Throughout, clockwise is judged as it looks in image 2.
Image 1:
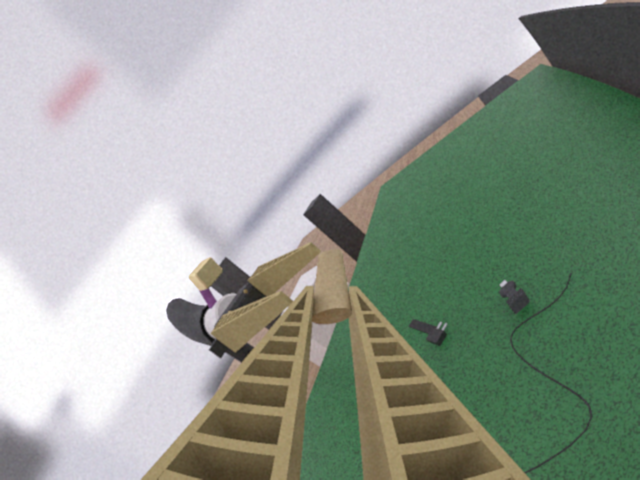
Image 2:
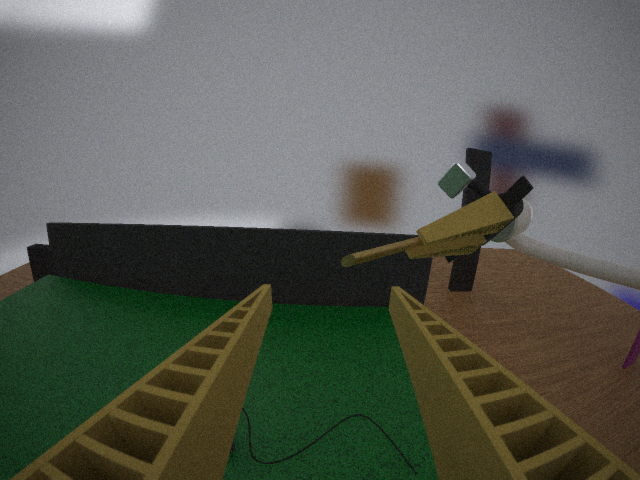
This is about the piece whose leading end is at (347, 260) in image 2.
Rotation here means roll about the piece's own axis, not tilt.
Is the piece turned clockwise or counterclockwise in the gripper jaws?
Clockwise
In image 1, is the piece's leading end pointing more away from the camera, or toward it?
Away
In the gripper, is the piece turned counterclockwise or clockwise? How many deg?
Clockwise, 15 degrees
